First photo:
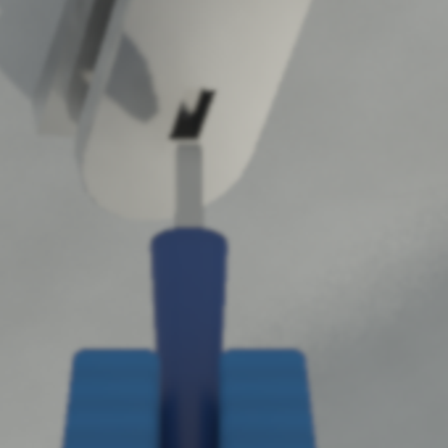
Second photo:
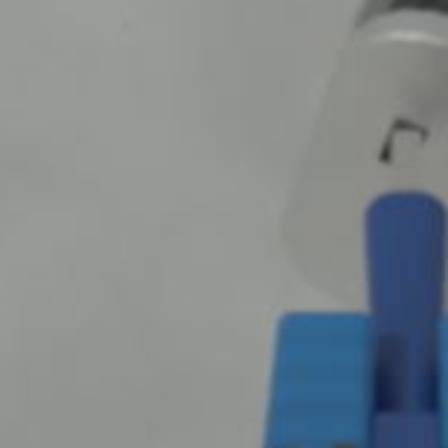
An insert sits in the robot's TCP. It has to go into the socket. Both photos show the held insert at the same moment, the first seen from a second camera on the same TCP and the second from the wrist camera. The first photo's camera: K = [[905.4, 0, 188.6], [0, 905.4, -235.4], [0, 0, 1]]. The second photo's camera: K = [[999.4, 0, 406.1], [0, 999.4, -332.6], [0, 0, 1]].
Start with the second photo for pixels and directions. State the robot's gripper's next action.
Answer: Tilt the insert's tail end 12 degrees left and 13 degrees away from the camera, pivoting on its tip. Turn it 18 degrees clockwise, as seen from its tail end. Move the insert 1 mm left and 3 mm away from the camera. Then push it straight in.
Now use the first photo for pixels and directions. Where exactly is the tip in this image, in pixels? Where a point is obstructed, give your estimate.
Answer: (189, 158)
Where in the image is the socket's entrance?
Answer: (192, 114)
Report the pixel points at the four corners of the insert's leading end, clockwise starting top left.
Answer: (178, 143), (200, 143), (199, 173), (178, 173)
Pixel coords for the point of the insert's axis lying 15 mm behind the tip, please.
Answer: (189, 286)
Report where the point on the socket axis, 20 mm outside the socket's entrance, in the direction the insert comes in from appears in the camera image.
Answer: (243, 254)
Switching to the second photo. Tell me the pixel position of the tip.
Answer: (406, 153)
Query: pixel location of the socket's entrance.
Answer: (403, 145)
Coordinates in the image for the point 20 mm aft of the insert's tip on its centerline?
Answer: (406, 306)
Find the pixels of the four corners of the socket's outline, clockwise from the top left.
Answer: (396, 115), (429, 130), (410, 174), (377, 159)
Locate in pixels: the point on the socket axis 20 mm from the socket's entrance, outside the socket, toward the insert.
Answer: (350, 308)
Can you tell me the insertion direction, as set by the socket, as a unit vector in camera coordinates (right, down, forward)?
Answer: [0.26, -0.38, 0.89]
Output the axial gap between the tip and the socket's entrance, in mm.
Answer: 4
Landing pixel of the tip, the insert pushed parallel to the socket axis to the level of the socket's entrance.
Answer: (414, 128)
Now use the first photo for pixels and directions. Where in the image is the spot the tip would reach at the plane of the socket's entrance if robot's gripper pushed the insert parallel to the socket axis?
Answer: (181, 136)
